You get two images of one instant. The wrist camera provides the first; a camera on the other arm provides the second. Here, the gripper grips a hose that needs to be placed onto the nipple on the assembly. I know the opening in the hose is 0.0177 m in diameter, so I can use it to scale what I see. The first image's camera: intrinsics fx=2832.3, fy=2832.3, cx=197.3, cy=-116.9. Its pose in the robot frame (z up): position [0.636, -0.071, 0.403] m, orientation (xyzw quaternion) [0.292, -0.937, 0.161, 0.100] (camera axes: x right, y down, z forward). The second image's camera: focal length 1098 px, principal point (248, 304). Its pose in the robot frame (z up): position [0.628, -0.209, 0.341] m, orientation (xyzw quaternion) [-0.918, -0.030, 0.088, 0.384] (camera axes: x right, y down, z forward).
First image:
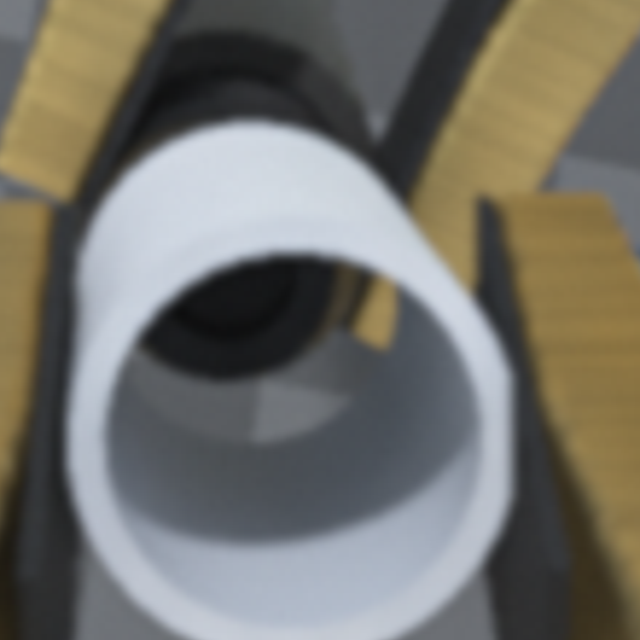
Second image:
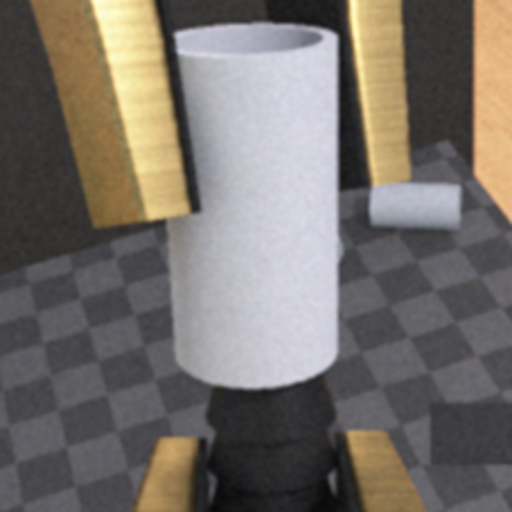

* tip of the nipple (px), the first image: (226, 273)
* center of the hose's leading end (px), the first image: (250, 296)
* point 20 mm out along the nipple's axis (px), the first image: (228, 357)
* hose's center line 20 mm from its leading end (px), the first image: (269, 359)
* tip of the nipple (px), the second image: (269, 367)
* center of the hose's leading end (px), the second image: (256, 351)
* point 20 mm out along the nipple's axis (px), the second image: (266, 217)
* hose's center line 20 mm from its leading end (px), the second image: (251, 203)
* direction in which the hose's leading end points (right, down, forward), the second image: [0.03, 0.92, 0.40]
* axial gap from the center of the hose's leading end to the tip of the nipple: 0.21 cm
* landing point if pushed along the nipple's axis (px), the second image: (256, 367)
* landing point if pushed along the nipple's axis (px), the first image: (249, 288)

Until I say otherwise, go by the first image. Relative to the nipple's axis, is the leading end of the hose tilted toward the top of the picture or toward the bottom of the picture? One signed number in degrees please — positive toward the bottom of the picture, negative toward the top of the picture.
4

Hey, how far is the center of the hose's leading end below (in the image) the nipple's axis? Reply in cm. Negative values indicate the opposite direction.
0.09

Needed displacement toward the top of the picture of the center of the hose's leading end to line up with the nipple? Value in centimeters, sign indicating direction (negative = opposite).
0.09

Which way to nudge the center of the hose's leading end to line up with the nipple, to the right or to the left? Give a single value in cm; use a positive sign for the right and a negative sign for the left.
-0.14

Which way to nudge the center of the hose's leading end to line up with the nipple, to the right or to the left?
left

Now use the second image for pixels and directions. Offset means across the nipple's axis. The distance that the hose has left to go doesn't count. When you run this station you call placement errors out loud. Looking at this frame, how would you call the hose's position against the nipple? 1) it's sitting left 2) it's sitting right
1

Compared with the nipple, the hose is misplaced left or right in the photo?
Left
